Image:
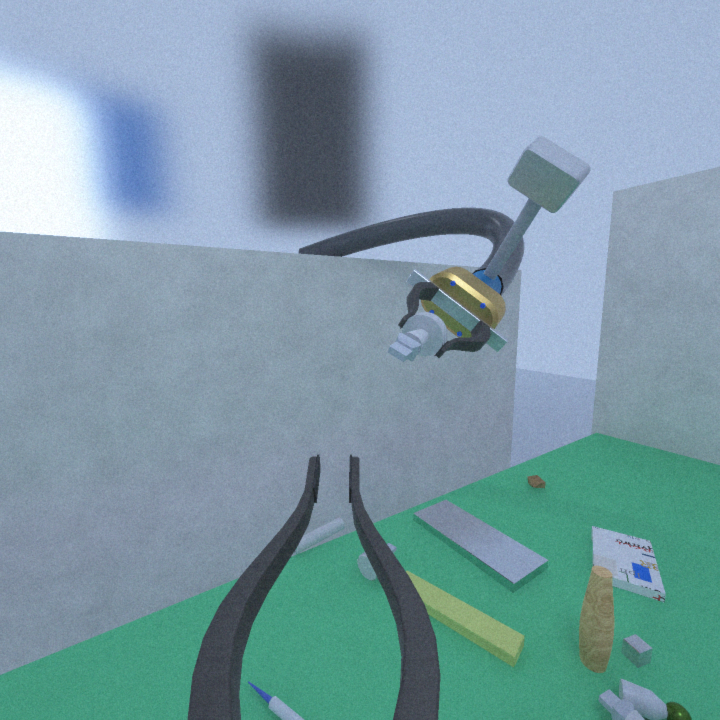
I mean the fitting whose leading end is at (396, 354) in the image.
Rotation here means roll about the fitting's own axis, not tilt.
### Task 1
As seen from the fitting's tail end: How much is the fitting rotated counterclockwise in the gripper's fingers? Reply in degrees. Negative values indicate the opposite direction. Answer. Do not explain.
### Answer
-11

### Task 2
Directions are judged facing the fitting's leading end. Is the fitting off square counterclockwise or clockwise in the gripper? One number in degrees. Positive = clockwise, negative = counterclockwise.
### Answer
-11
